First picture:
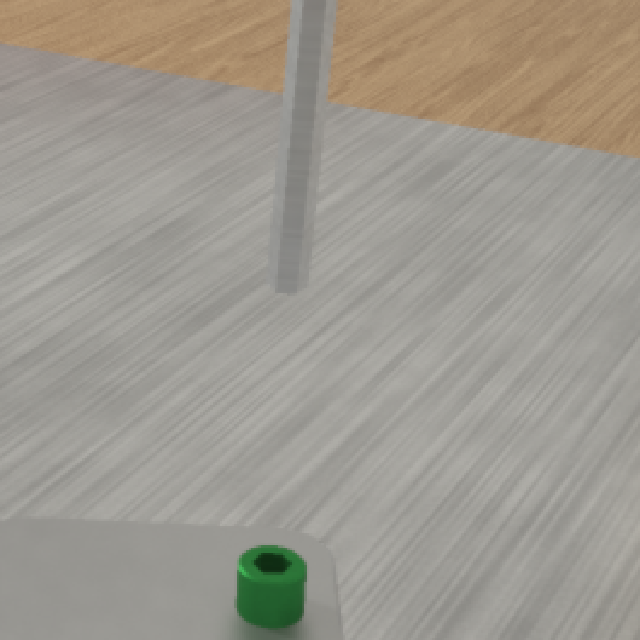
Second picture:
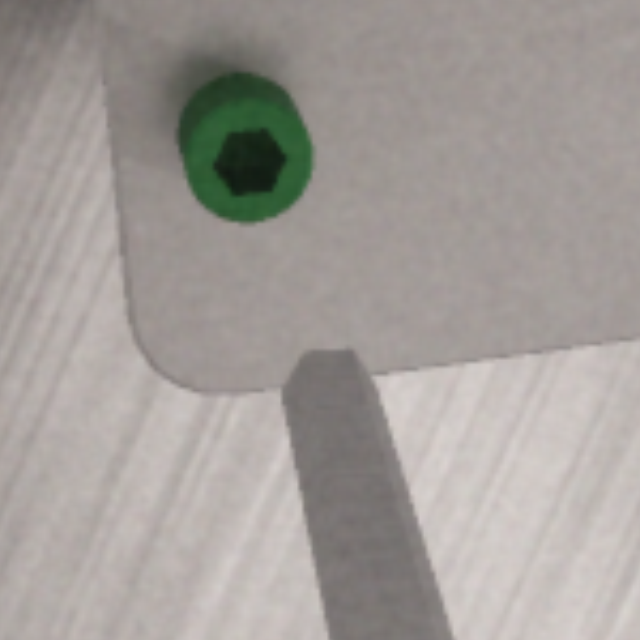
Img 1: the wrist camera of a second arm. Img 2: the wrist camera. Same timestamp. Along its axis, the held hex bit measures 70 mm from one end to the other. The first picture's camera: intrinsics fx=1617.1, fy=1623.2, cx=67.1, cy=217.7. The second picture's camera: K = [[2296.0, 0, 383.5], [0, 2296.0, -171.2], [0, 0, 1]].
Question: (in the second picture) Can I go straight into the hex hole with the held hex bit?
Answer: Not yet. Tilt the held hex bit's tail end 2 degrees right, pivoting on its tip. Roll it 4 degrees counterclockwise, as seen from its tail end. Then push it straight in.
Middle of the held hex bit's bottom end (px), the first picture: x=286, y=287
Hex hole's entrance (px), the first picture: x=272, y=563
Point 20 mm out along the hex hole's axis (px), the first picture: x=278, y=450
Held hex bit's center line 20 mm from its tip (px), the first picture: x=299, y=158
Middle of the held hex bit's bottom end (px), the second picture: x=328, y=387
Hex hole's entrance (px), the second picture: x=250, y=162
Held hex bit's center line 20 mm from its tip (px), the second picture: x=363, y=529
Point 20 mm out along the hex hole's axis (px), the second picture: x=278, y=243
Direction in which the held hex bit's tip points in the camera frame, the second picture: [-0.12, -0.15, 0.98]
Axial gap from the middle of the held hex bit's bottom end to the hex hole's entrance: 0.0472 m
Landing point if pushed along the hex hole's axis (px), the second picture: x=249, y=162
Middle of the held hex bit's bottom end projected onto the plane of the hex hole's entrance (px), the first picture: x=272, y=563
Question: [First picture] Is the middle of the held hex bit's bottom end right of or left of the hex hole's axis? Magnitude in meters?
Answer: 0.0000 m
